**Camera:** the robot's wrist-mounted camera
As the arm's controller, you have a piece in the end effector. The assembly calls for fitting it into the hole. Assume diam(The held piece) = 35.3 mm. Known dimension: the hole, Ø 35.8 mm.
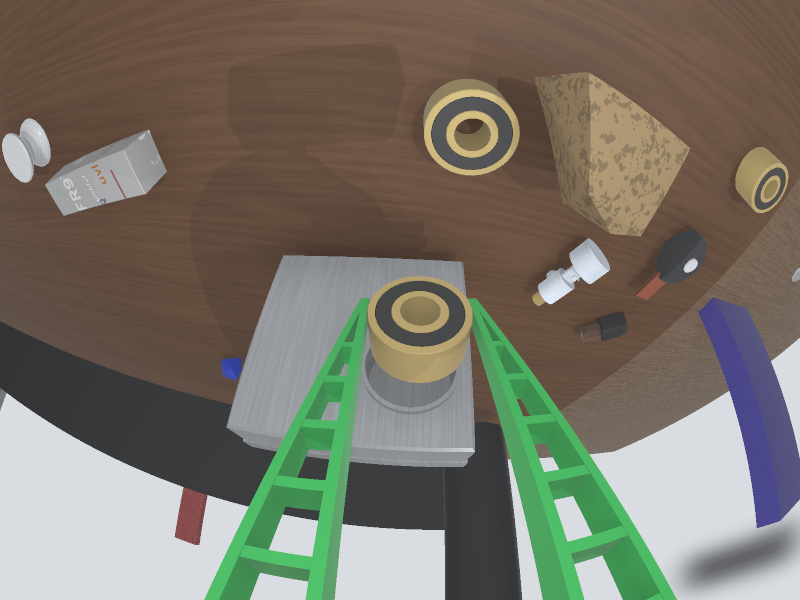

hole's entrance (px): [410, 364]
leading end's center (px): [418, 341]
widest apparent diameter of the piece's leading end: 95 px
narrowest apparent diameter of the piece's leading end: 75 px
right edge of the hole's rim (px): [456, 367]
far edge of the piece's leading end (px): [421, 307]
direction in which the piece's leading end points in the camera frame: [0.01, 0.71, 0.70]
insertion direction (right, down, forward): [-0.01, 0.62, 0.79]
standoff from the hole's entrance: 11.0 mm
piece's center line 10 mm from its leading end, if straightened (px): [420, 326]
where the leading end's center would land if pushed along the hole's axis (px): [417, 355]
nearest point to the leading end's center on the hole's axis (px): [411, 350]

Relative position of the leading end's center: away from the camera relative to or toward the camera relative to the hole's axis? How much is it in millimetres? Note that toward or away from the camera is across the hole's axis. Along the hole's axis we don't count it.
away, 3.9 mm

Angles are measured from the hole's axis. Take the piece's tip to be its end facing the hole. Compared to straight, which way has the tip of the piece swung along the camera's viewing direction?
Toward the camera

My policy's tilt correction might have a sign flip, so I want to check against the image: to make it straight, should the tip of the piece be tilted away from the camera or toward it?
The tip should be tilted away from the camera.
